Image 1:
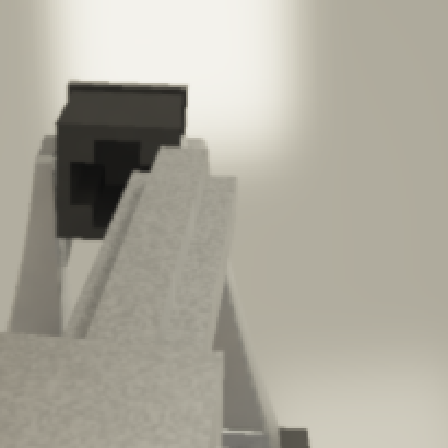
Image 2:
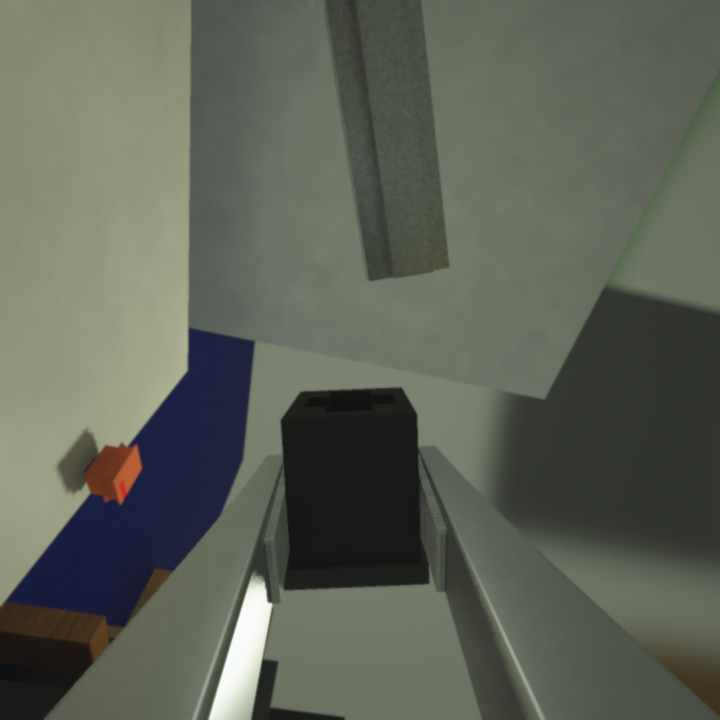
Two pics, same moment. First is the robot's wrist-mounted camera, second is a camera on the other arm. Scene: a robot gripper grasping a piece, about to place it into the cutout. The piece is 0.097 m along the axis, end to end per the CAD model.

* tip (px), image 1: (184, 195)

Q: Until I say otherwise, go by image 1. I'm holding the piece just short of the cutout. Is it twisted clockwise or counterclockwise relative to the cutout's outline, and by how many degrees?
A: Counterclockwise, 3 degrees.

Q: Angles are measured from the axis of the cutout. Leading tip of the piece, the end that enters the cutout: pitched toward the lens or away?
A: Toward the lens

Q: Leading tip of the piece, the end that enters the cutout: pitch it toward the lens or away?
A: Away
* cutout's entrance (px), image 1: (116, 185)
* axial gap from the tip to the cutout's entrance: 30.4 mm
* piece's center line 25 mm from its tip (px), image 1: (164, 260)
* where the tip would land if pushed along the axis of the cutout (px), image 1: (185, 149)
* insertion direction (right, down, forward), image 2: [0.04, 0.99, 0.12]
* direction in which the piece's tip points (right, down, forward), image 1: [0.22, -0.50, 0.84]

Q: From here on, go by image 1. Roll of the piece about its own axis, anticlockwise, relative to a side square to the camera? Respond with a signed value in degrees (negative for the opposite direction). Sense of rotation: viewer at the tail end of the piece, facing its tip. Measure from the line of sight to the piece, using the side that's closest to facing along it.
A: 15

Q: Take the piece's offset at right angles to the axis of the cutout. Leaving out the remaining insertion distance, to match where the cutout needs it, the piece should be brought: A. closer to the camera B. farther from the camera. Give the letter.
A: B

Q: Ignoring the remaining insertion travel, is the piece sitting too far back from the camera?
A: No.
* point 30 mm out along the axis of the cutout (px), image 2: (344, 274)
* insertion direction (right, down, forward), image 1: [0.09, -0.40, 0.91]

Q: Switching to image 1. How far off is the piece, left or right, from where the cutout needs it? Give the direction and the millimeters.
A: 14.7 mm right

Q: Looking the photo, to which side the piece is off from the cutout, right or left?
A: Right
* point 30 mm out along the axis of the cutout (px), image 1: (104, 234)
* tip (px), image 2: (406, 273)
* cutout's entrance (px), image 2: (350, 400)
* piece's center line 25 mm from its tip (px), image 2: (392, 169)
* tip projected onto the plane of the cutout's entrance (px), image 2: (409, 390)
